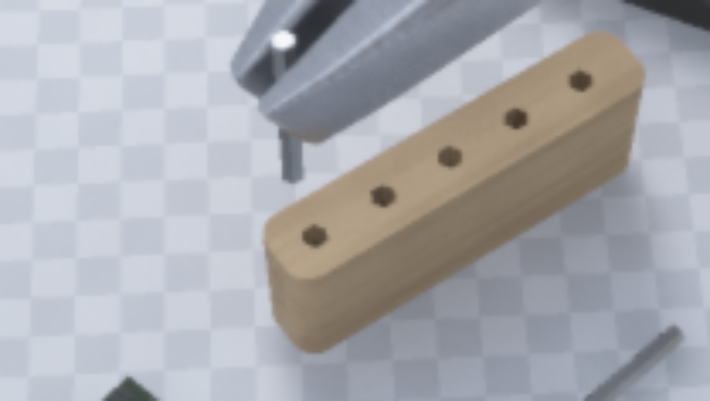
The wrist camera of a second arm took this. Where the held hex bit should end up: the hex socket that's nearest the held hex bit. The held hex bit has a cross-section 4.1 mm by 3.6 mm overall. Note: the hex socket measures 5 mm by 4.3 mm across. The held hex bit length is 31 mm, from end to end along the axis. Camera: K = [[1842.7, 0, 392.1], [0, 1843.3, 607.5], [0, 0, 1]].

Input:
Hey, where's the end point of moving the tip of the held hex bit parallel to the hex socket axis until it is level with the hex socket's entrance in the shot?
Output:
[298, 235]
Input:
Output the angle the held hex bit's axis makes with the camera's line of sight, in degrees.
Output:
41.2 degrees
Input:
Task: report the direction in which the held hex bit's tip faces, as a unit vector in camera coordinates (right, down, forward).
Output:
[0.00, 0.47, 0.88]
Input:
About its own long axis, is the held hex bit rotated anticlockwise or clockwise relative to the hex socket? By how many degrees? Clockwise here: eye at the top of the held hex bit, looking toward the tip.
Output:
Can't tell exactly from this view: probably between 5.0 degrees clockwise and 35.0 degrees anticlockwise. I'd look again from closer, or from another side.
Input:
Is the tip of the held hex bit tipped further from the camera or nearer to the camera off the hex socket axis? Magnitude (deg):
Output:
nearer, 5.7 degrees
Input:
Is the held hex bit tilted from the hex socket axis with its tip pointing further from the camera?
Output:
no
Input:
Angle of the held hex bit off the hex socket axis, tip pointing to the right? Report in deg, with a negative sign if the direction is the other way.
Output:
-0.6
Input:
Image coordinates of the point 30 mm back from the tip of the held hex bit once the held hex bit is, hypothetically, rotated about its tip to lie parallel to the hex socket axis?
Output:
[282, 60]
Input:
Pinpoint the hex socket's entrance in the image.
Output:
[314, 236]
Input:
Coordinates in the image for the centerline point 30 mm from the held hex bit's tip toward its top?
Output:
[283, 44]
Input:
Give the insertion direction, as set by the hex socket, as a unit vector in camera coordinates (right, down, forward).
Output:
[0.00, 0.38, 0.93]
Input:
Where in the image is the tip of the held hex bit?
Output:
[293, 176]
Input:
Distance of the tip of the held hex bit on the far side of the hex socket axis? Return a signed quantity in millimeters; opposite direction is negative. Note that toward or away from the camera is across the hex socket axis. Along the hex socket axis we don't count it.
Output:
0.5
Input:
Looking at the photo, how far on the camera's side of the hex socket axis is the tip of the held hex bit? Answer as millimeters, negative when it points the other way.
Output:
-0.5
